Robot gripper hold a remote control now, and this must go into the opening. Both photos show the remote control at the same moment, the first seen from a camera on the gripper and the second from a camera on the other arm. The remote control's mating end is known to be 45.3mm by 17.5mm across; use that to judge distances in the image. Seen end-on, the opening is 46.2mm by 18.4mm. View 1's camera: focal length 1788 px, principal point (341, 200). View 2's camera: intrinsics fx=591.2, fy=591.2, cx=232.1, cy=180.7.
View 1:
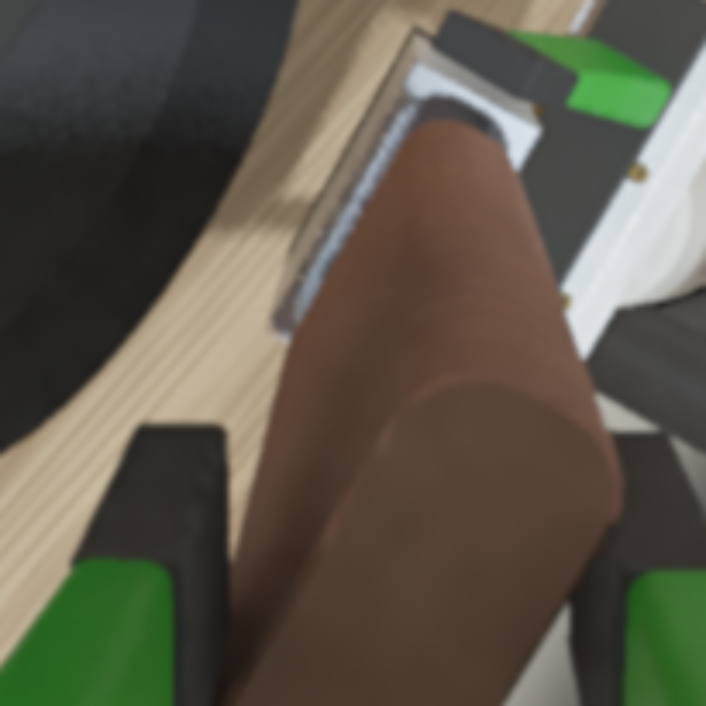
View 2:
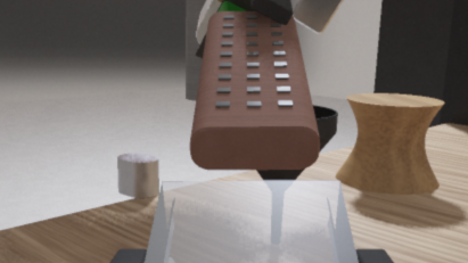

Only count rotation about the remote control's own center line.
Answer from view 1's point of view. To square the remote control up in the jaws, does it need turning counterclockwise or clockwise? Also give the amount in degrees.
29° counterclockwise

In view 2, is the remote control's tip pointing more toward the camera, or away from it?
toward
